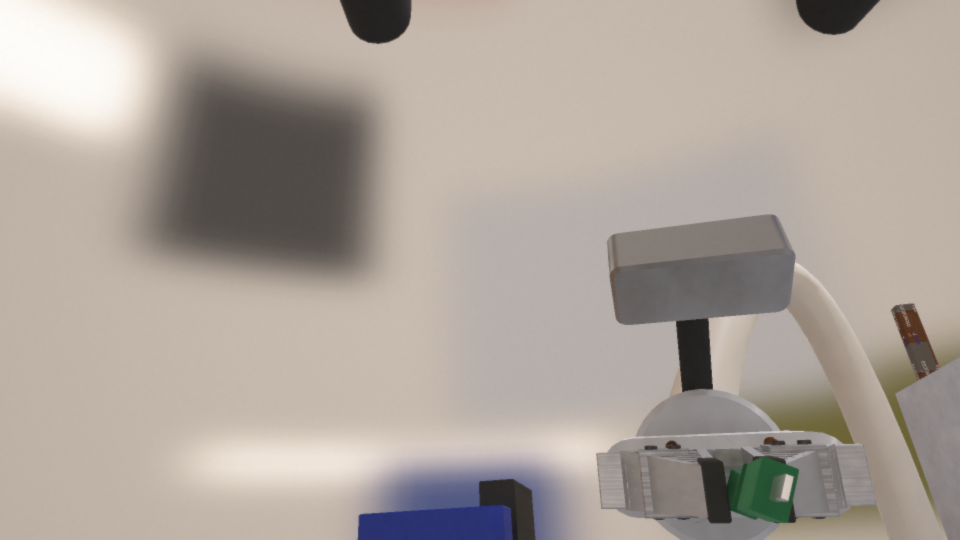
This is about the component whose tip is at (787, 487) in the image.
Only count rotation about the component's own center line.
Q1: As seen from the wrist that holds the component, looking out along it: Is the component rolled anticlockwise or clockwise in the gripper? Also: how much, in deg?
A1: anticlockwise, 22 deg

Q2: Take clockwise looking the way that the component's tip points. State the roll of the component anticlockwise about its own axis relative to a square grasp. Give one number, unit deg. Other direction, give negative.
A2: 22
